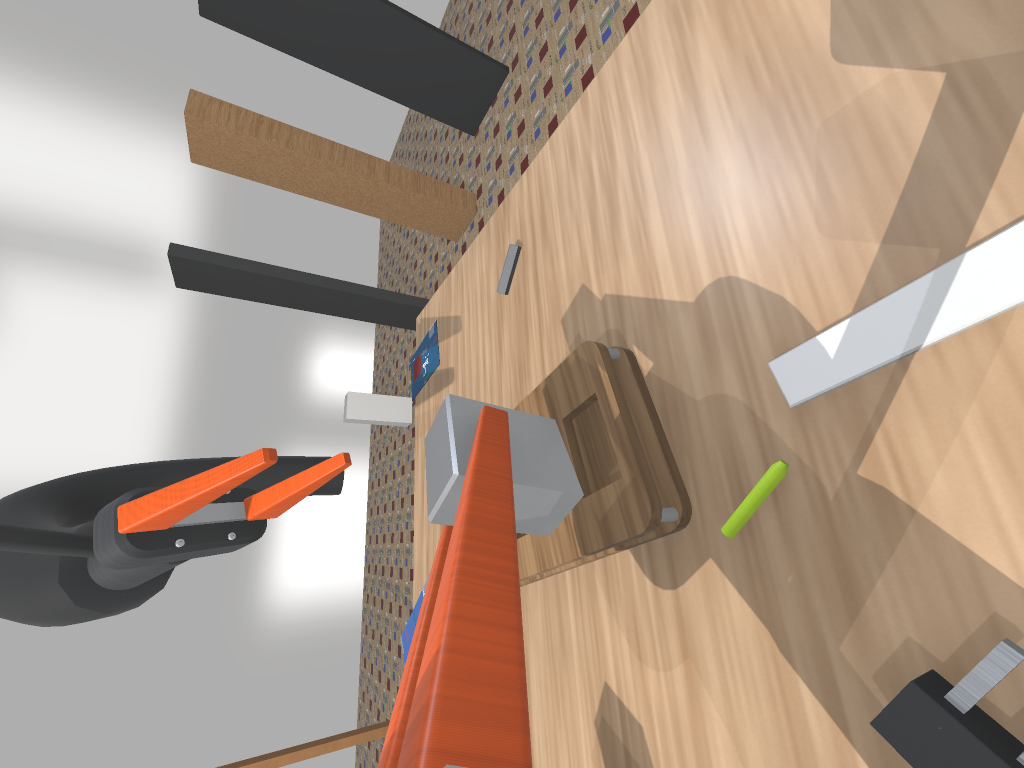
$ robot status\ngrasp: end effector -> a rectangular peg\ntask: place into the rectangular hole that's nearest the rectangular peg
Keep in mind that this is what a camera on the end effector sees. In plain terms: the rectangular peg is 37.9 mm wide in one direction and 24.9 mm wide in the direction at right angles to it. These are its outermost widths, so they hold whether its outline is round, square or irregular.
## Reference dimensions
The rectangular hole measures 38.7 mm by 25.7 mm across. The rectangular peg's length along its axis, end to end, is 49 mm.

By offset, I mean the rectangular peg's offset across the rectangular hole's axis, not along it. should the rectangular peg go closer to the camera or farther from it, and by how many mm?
farther from the camera, 5.1 mm
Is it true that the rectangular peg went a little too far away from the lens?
No
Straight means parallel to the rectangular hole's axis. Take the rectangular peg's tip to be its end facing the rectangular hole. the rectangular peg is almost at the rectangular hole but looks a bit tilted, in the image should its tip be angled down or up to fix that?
its tip should be angled up.
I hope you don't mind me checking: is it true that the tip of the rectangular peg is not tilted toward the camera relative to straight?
No
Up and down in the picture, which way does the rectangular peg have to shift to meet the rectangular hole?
Up
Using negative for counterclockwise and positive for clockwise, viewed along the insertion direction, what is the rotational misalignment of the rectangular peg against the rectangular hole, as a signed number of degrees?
-18°
